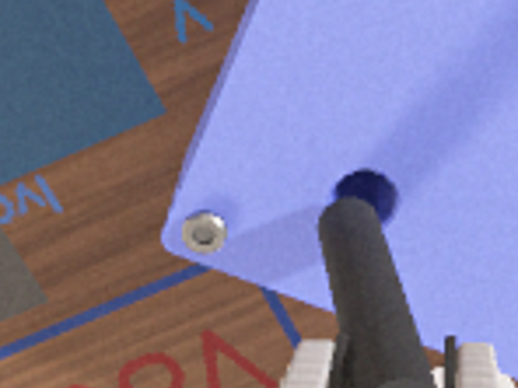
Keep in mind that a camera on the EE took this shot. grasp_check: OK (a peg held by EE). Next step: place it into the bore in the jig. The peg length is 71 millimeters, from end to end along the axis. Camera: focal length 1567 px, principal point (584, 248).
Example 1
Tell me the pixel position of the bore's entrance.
(364, 201)
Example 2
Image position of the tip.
(348, 227)
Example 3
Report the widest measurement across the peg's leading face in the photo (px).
63
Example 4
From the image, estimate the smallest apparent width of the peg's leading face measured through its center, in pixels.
59
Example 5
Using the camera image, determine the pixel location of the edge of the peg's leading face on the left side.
(317, 227)
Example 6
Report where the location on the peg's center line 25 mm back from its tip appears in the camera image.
(363, 281)
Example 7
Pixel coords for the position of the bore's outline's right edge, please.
(395, 202)
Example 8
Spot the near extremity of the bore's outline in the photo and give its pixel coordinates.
(364, 171)
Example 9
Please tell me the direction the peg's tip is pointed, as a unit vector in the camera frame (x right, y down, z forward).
[-0.22, -0.30, 0.93]
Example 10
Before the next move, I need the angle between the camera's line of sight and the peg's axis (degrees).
18
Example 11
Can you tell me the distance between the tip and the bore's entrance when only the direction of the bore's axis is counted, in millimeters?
3.5
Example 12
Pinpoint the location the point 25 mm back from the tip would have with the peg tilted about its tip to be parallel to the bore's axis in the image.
(345, 302)
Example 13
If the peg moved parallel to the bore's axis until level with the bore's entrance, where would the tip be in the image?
(349, 218)
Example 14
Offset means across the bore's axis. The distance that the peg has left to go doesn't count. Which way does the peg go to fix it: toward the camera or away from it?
Toward the camera, 2.8 mm.
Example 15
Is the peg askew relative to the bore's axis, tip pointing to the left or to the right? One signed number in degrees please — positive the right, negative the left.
-5
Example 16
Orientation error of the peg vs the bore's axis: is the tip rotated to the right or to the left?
Left
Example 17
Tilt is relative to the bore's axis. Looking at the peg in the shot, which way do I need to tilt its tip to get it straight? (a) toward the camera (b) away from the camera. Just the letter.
a
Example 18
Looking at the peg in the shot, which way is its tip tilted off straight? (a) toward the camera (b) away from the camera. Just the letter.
b
